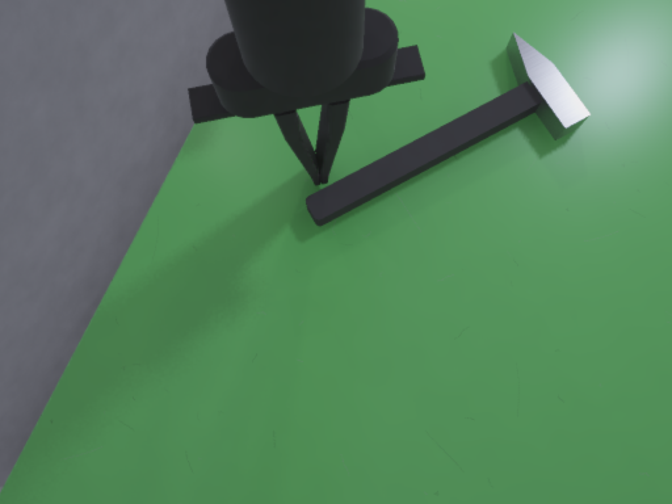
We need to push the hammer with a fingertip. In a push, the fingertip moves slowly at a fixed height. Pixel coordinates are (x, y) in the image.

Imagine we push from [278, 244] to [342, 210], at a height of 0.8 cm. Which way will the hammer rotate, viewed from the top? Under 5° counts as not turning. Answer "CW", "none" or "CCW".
none
